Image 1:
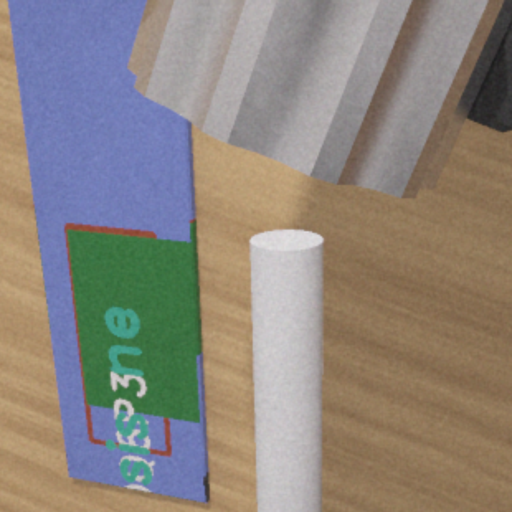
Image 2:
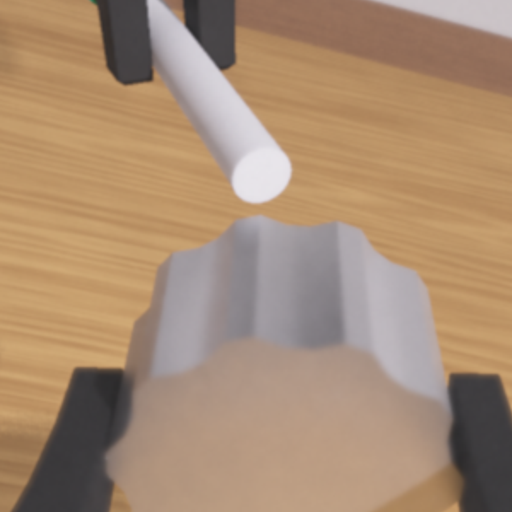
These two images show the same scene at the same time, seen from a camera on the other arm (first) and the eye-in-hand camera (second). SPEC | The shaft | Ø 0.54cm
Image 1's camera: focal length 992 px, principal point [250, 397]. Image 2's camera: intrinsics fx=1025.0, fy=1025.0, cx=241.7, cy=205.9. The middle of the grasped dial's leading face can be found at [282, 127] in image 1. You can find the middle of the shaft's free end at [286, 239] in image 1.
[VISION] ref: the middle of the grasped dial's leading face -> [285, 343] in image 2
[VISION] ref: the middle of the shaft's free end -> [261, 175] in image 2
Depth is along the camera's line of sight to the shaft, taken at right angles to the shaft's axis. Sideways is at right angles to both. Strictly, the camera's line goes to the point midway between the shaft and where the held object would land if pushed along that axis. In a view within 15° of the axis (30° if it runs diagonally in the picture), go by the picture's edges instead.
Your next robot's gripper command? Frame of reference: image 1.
Tilt the grasped dial's rear end 22 degrees left, pivoting on its leading end. Shift the grasped dial 14.8 mm towards the camera. Then push it straight on.
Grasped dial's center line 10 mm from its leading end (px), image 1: [326, 9]
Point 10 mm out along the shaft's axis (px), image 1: [285, 101]
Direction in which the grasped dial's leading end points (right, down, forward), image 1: [-0.34, 0.83, 0.43]
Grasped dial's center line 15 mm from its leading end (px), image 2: [284, 463]
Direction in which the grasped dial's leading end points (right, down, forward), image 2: [0.04, -0.52, 0.85]
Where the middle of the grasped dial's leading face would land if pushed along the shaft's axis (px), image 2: [264, 307]
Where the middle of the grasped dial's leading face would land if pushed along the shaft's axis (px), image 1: [283, 191]
